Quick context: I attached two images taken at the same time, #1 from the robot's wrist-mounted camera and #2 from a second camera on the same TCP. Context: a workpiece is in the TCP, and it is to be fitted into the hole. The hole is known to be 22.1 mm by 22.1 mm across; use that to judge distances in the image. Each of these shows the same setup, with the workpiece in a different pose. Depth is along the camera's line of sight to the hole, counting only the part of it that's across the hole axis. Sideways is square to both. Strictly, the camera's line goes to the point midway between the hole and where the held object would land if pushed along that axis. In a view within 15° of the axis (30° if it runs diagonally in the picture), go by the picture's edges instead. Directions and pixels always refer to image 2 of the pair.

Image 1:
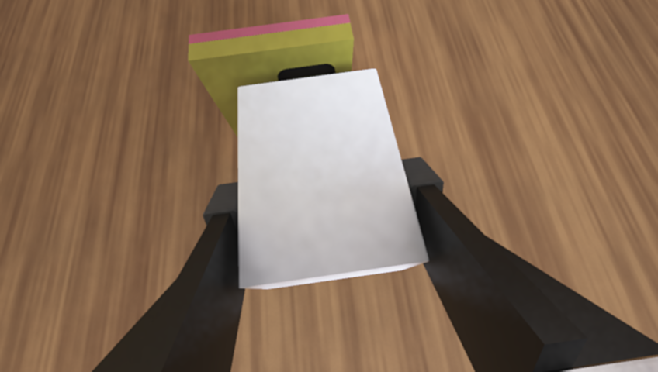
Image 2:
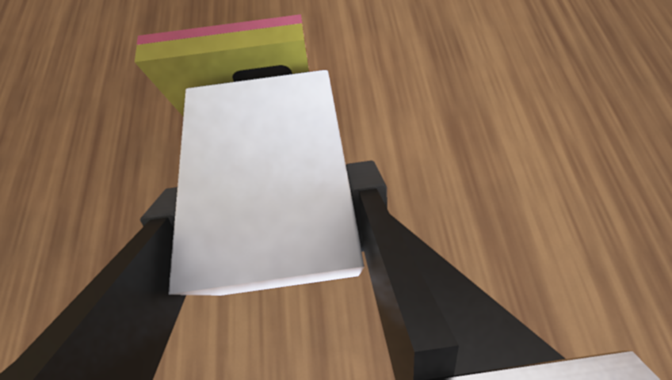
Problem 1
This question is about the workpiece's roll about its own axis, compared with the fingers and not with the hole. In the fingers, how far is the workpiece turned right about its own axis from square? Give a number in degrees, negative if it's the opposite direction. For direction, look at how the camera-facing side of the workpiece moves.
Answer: 0

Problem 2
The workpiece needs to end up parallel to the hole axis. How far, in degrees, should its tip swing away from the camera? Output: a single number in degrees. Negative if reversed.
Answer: 0

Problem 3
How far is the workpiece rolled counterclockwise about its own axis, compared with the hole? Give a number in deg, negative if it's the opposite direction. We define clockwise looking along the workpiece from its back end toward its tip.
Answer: 0

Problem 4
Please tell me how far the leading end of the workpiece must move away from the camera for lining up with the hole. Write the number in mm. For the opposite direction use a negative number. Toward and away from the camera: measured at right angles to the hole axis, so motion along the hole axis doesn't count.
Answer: 0.0

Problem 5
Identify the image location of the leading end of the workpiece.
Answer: [267, 96]

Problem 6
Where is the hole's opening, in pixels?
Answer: [267, 88]

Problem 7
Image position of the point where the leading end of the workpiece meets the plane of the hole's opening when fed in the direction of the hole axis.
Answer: [267, 88]

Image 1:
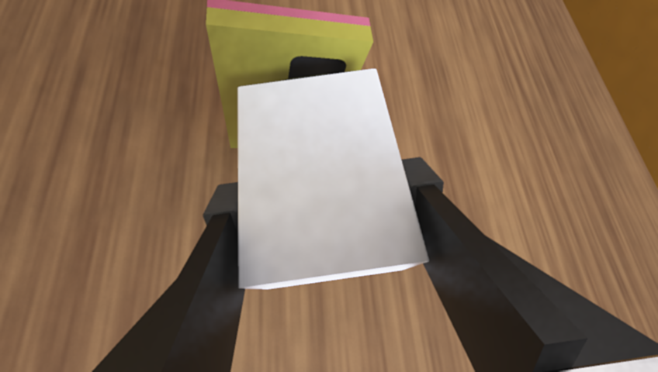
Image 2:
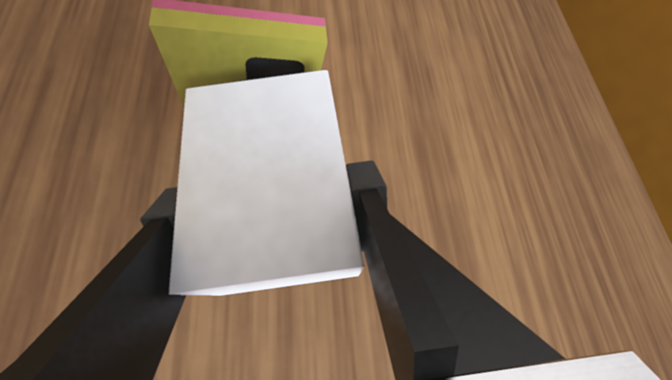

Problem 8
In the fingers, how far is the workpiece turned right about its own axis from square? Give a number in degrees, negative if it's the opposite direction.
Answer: 0

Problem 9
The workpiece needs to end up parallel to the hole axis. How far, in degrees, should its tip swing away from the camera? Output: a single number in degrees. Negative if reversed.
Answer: -1

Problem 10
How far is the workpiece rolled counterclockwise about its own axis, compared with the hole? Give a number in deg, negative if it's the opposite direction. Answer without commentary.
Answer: 14

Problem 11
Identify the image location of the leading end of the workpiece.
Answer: [267, 96]

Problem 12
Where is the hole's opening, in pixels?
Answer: [275, 79]

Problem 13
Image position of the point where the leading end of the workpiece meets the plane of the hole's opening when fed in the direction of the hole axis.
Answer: [267, 79]

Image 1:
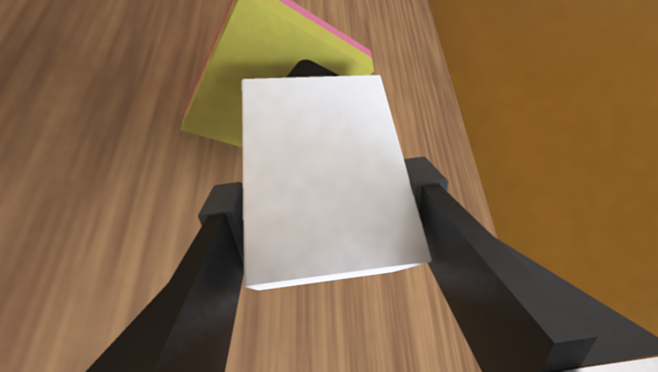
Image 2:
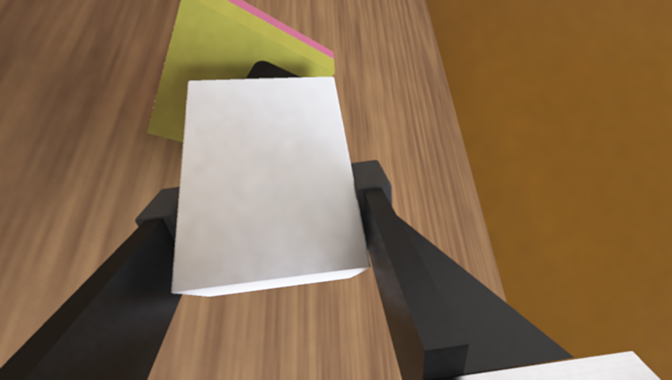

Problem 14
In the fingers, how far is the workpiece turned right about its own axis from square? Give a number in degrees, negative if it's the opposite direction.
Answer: 9

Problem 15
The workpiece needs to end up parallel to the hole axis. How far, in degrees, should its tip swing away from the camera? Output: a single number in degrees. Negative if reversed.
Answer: 2

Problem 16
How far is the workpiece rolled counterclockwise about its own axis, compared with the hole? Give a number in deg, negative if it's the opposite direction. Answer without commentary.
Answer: 30

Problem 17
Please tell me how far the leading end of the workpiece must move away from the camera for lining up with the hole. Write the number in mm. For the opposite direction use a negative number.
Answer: 4.7

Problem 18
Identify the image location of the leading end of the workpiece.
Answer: [267, 96]

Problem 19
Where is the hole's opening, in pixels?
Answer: [272, 86]

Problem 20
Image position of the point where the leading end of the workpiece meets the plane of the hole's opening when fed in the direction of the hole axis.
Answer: [268, 77]

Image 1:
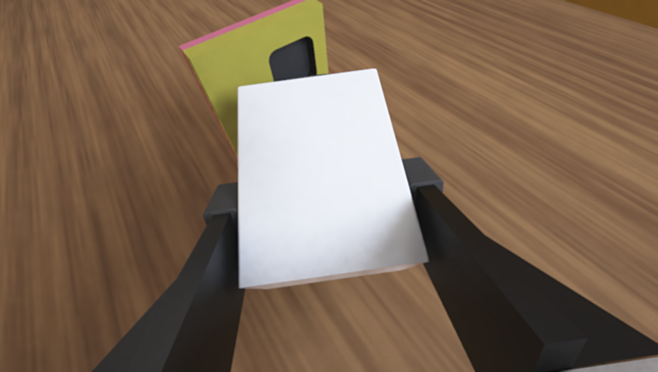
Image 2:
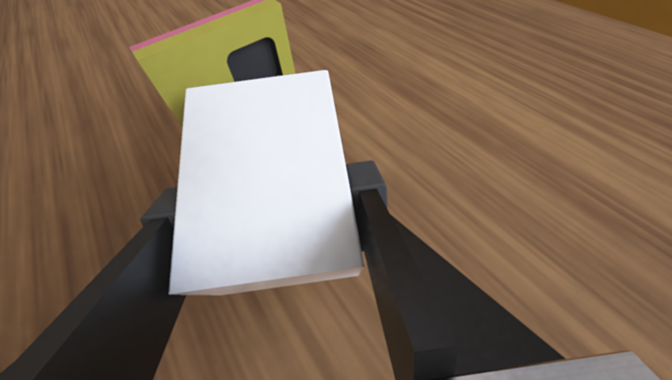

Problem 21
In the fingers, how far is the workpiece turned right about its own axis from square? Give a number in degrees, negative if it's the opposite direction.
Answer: 0

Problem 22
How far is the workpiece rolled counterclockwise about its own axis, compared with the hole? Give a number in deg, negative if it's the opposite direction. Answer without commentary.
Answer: 3

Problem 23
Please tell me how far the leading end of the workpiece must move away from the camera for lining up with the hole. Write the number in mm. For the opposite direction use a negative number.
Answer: 2.2

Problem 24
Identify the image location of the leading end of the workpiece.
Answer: [267, 96]

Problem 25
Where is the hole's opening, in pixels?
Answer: [257, 69]

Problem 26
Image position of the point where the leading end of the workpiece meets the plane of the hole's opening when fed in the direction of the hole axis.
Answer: [245, 75]

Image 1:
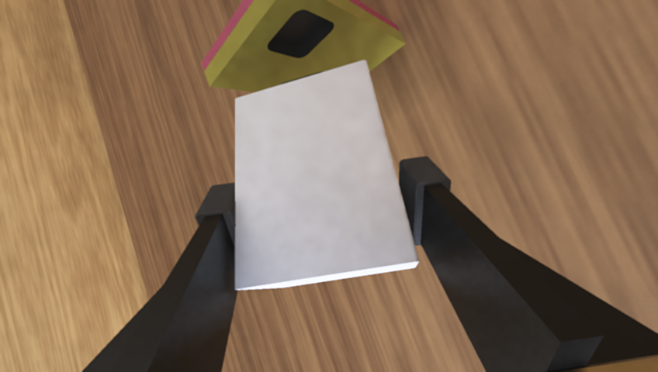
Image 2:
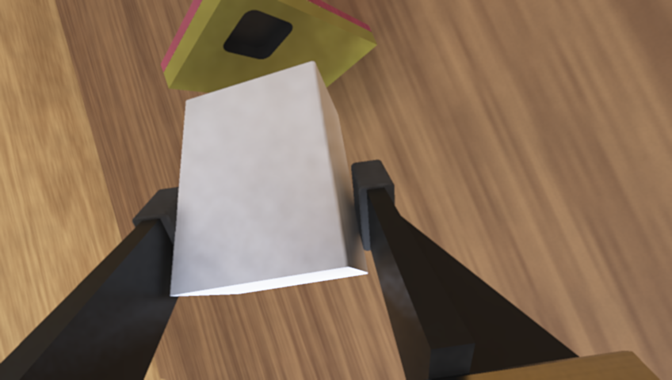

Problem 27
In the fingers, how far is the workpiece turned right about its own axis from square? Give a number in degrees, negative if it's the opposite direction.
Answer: -13

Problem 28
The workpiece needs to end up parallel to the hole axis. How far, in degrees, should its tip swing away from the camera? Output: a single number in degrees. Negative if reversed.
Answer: -13

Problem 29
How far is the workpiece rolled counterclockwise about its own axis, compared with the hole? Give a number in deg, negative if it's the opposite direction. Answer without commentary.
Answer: -31

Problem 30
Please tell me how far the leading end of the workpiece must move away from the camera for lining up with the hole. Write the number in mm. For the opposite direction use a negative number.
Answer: -4.6

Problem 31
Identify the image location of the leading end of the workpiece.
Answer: [267, 96]

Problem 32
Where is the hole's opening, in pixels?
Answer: [258, 37]

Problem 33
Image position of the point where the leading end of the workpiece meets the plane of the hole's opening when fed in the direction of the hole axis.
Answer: [250, 48]
